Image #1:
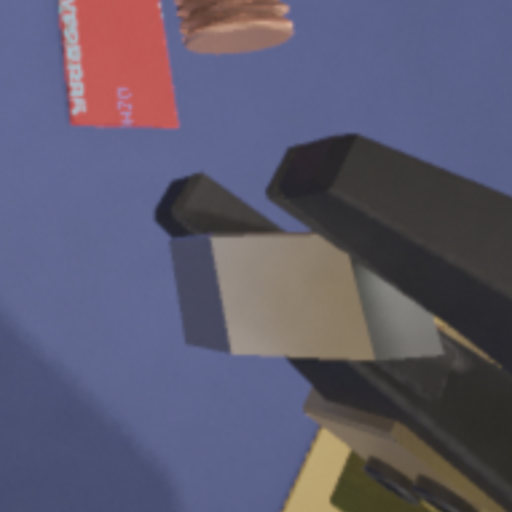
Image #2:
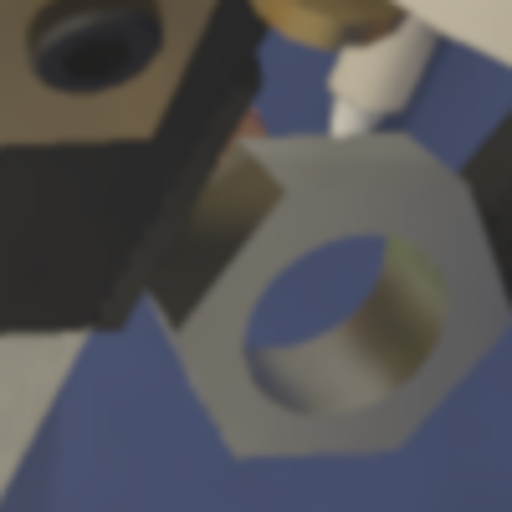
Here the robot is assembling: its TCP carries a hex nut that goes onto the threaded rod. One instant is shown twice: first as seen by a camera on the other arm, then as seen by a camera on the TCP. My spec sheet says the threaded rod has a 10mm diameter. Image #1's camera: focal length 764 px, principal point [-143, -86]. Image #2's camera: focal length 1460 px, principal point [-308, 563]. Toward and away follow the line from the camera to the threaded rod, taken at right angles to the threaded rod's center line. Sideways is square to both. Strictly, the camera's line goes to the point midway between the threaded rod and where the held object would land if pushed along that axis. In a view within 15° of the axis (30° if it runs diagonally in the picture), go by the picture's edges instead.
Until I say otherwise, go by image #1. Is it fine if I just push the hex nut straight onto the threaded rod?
Yes. It's lined up and straight, so slide it straight on.

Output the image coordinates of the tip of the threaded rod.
[237, 41]

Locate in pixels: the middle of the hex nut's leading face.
[281, 236]

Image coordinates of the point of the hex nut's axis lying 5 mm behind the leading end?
[295, 301]

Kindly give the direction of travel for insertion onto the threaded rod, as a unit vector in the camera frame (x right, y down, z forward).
[0.00, -0.91, 0.42]

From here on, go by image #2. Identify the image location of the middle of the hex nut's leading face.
[291, 266]

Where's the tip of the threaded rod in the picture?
[203, 170]

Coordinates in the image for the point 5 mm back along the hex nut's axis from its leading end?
[321, 301]

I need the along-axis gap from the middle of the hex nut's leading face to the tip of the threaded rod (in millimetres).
17.2 mm

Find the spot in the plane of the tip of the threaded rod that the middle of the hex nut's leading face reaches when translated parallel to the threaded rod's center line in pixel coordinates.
[204, 167]

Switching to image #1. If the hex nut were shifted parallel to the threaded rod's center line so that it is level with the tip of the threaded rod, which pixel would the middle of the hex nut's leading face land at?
[238, 42]

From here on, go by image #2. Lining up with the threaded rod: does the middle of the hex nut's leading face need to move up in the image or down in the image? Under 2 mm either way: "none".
none

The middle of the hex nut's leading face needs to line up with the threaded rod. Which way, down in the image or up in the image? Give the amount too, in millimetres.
Down, 0.2 mm

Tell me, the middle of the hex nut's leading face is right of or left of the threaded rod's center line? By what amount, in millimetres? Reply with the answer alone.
Right, 0.1 mm
